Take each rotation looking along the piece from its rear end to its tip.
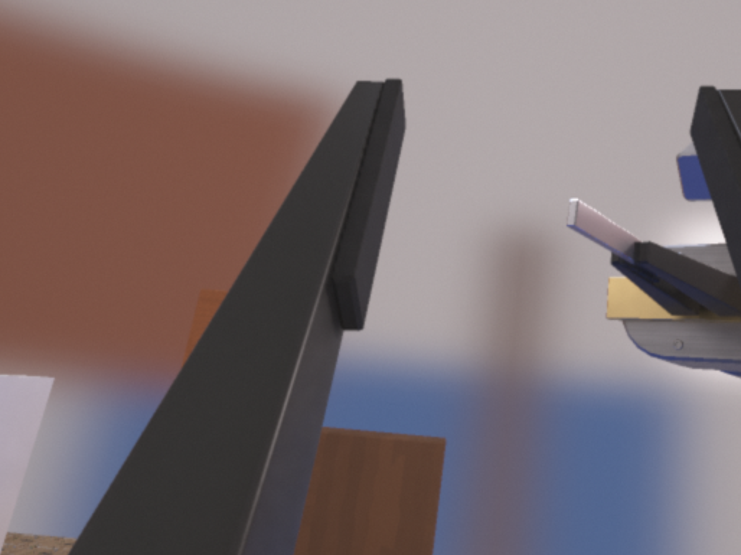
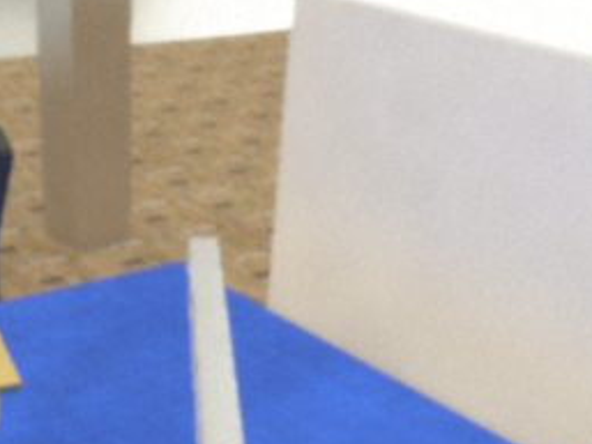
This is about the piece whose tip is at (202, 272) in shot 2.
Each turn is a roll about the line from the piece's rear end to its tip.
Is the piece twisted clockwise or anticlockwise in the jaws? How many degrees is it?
3° anticlockwise
